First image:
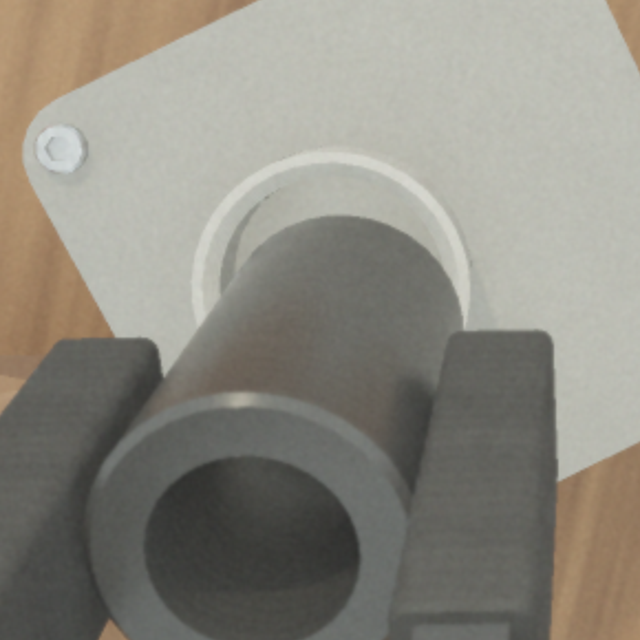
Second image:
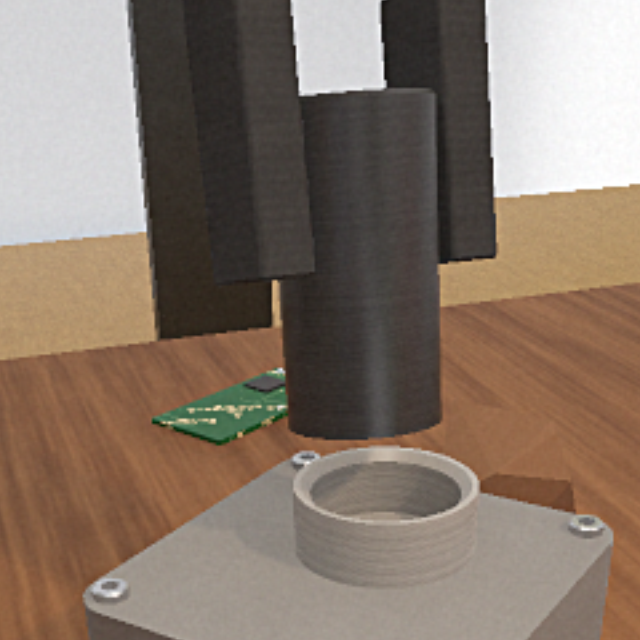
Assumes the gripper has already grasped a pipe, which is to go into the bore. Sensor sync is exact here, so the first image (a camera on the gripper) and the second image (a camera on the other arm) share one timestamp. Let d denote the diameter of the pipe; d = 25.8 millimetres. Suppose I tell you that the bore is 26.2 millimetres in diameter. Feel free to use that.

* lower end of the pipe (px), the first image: (345, 329)
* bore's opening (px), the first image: (331, 289)
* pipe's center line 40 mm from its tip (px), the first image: (276, 495)
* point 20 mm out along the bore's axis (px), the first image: (311, 319)
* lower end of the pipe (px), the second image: (364, 422)
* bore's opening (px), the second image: (385, 483)
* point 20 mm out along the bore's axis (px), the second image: (387, 370)
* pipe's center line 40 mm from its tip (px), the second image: (353, 165)
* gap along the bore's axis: 10.7 mm
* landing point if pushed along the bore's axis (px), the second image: (364, 481)
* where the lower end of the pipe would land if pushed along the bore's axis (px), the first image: (354, 312)
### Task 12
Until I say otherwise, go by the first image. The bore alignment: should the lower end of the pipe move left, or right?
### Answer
left
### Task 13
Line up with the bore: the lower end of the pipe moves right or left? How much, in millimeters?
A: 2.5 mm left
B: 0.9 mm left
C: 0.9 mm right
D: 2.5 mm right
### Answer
A
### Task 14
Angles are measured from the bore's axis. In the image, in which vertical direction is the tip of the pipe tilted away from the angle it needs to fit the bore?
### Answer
Up
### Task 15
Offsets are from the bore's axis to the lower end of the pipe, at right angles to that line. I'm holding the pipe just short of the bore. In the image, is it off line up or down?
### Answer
down
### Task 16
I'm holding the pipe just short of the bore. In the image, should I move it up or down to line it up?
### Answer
up
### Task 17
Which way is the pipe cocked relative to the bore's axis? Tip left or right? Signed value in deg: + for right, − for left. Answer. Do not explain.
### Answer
3
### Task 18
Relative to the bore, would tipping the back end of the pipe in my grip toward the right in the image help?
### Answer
Yes
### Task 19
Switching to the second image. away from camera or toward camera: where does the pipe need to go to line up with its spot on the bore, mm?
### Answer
toward camera, 0.8 mm
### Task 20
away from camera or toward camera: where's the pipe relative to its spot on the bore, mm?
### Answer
away from camera, 0.8 mm
